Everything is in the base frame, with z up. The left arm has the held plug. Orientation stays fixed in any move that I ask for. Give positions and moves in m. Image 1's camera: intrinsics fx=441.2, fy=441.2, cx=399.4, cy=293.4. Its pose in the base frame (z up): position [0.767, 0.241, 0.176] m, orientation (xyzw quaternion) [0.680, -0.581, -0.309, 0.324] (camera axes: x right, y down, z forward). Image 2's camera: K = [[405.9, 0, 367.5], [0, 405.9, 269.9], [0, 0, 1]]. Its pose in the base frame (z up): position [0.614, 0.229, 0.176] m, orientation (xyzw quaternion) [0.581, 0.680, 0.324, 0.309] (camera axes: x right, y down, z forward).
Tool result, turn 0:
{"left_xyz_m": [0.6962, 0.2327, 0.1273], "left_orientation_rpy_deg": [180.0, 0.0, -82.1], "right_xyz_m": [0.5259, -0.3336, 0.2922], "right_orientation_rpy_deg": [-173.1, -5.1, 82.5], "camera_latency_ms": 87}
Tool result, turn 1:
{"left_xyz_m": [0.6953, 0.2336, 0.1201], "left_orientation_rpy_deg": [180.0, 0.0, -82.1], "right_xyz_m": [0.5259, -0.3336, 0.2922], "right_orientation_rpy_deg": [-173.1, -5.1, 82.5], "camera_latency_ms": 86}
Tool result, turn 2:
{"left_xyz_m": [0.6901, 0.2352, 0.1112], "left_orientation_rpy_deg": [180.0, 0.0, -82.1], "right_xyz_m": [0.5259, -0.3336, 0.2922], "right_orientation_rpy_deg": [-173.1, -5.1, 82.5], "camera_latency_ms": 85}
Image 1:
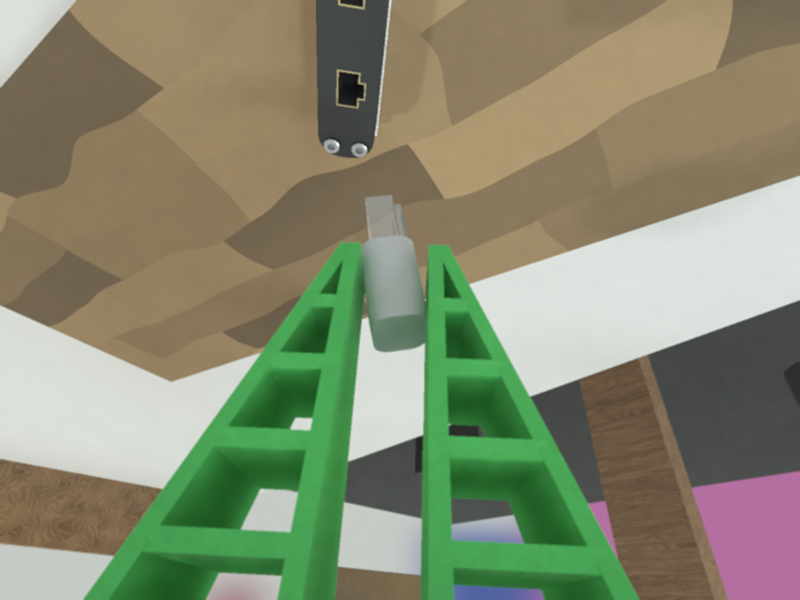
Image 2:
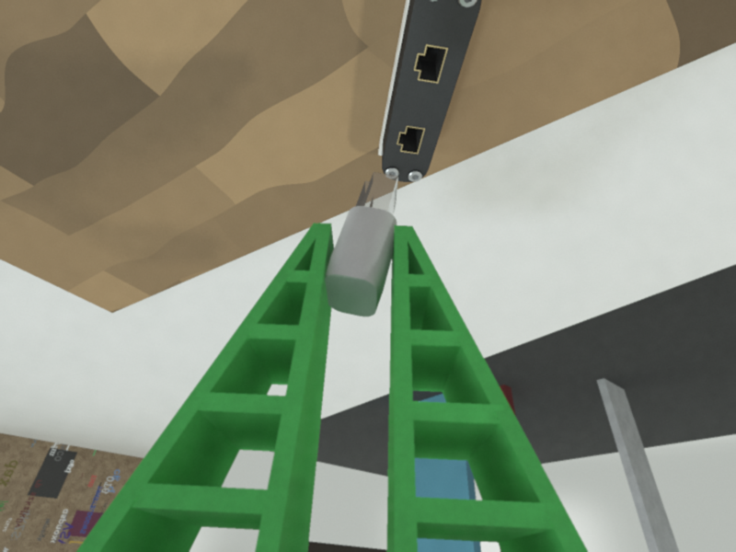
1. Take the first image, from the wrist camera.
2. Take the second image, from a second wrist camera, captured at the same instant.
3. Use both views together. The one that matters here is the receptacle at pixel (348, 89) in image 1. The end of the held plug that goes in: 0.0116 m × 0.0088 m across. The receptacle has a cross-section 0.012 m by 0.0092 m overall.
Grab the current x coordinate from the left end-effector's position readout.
0.6901
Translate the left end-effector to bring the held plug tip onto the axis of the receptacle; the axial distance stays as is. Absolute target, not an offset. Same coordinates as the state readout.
[0.6853, 0.2504, 0.1112]
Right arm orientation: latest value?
[-173.1, -5.1, 82.5]
